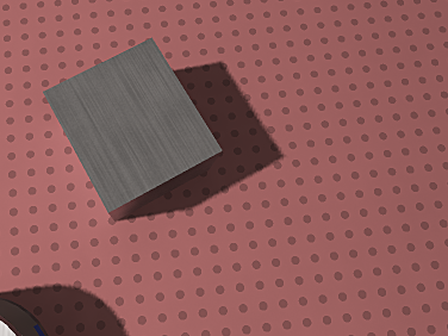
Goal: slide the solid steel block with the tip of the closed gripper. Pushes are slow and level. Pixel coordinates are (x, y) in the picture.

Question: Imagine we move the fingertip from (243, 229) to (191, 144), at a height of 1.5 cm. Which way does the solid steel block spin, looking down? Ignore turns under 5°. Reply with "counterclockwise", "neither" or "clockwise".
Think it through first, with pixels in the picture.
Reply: In the picture, it goes mostly up.
The center of mass is at (132, 134).
The push's line passes right of the center of mass.
Pushing up, right of the center of mass, turns it counterclockwise.
Answer: counterclockwise
